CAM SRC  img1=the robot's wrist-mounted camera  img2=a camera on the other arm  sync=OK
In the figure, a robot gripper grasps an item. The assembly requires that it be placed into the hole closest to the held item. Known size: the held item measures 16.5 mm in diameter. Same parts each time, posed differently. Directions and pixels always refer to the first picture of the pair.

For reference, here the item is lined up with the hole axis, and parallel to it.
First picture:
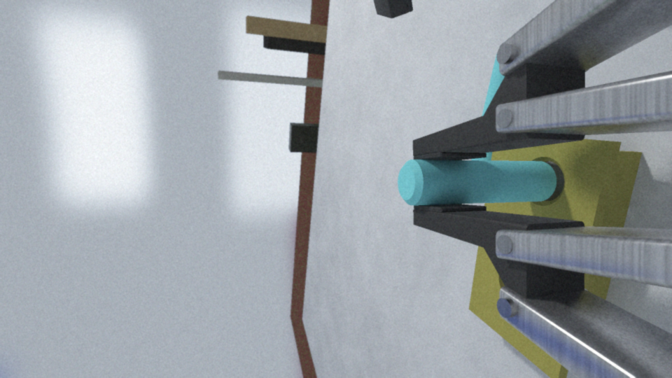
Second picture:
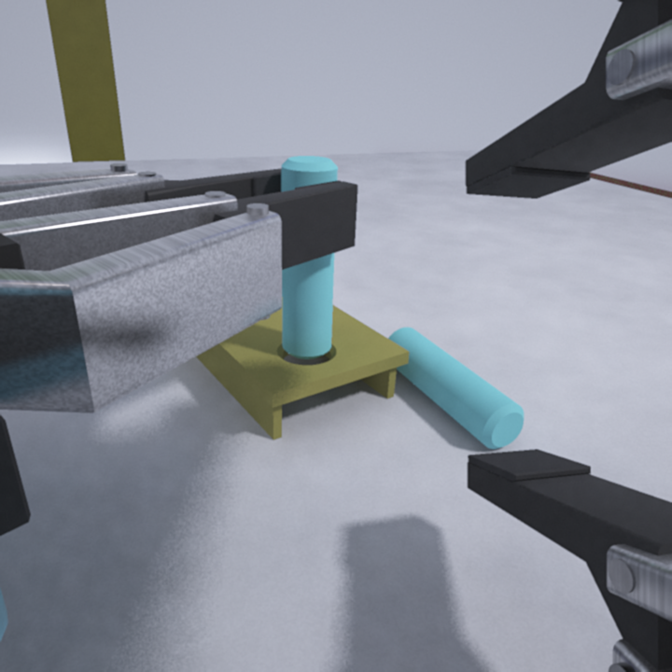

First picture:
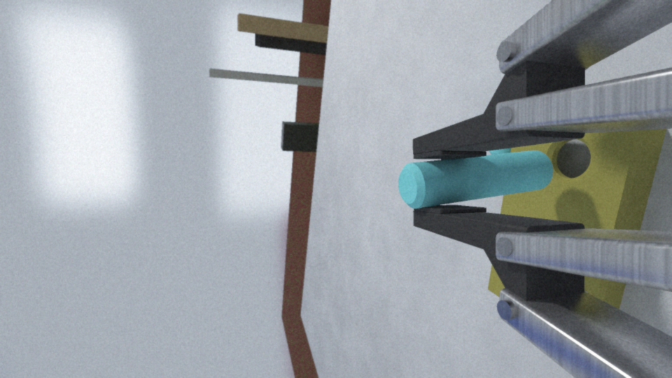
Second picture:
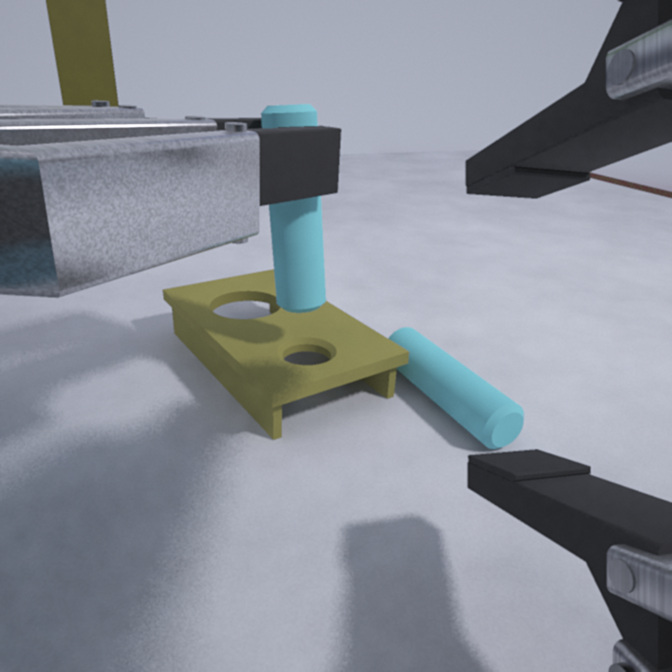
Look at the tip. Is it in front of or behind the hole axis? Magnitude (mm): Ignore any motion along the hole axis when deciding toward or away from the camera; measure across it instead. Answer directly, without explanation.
1.6 mm behind

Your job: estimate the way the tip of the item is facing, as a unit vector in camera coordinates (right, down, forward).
[0.94, -0.11, 0.32]

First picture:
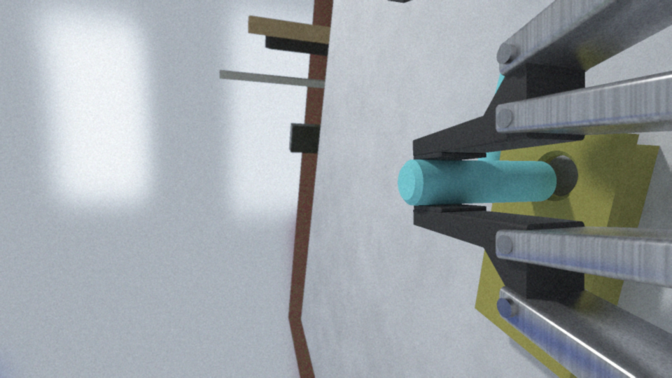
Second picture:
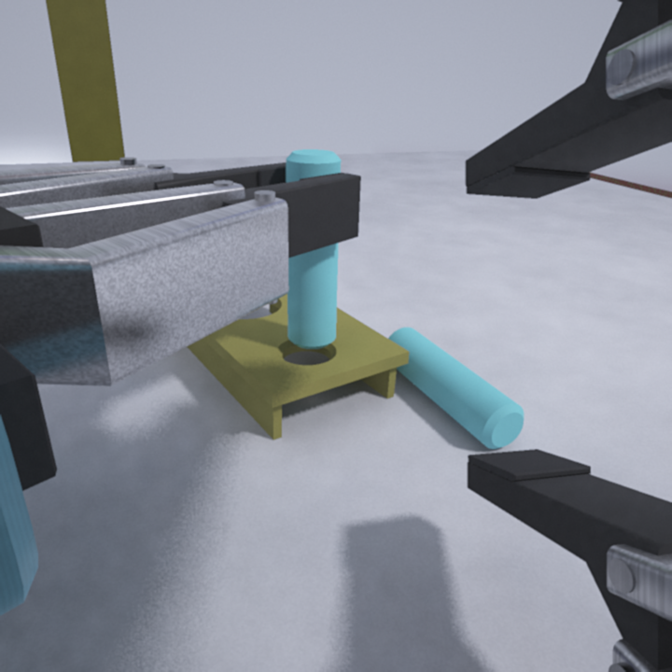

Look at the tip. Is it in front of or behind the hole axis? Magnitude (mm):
4.4 mm behind

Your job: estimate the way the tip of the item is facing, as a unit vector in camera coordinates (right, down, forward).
[0.96, -0.01, 0.29]

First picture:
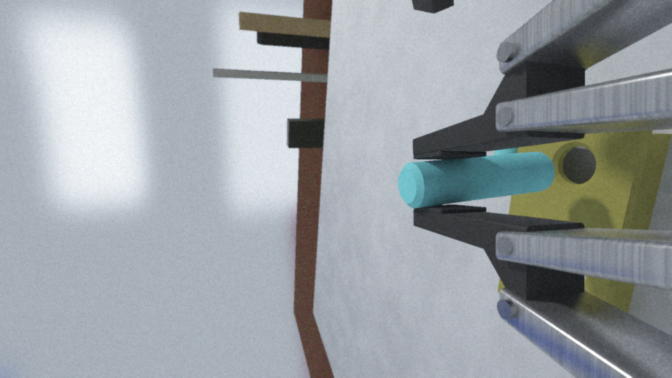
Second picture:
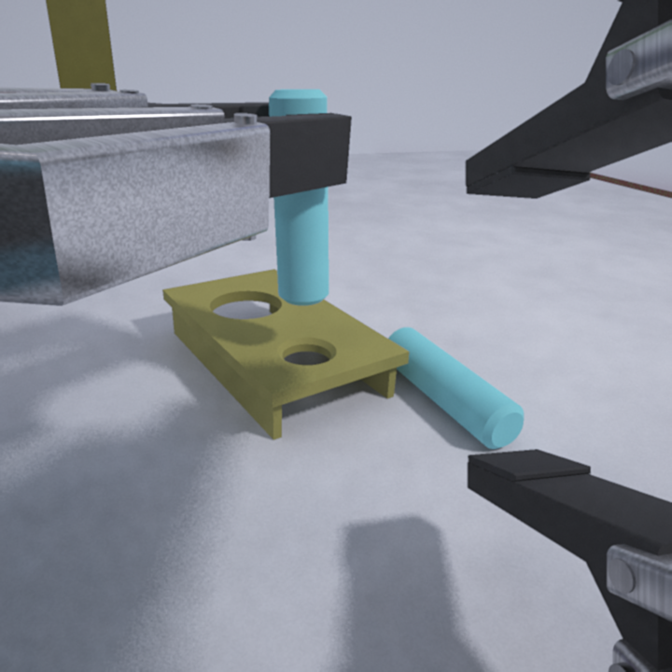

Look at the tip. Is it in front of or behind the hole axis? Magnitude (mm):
0.1 mm behind

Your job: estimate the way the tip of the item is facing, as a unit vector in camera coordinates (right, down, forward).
[0.95, -0.10, 0.31]
